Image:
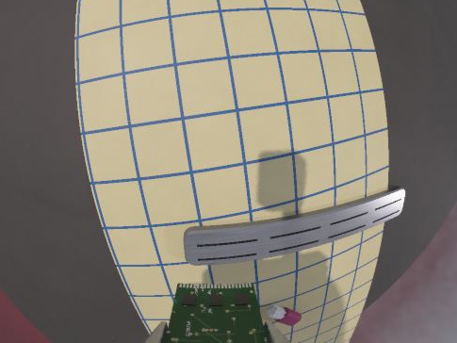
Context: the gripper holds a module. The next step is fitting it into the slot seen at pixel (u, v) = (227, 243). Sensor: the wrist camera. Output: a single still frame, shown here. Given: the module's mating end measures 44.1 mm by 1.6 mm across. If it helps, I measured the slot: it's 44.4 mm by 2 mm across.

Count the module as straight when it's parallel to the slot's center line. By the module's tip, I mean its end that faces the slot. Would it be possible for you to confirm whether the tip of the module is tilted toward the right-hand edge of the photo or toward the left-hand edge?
It is tilted toward the right-hand edge.
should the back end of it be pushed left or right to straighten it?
right
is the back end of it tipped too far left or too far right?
left
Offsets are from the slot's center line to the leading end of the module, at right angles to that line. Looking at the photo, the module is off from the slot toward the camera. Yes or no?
No
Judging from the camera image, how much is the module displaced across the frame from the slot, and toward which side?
13.3 mm toward the left
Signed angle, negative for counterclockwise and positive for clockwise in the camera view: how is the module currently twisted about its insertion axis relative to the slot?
2°
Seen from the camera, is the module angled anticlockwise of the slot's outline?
No
